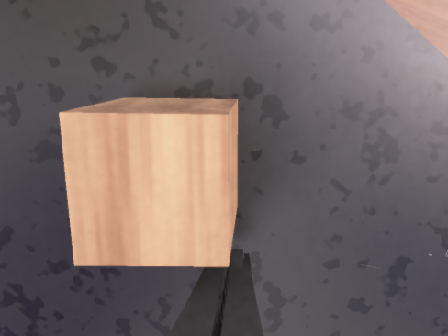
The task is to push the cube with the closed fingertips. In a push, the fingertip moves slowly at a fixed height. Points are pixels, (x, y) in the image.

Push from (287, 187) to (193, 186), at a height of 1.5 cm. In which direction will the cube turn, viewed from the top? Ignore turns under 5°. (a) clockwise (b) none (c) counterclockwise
a
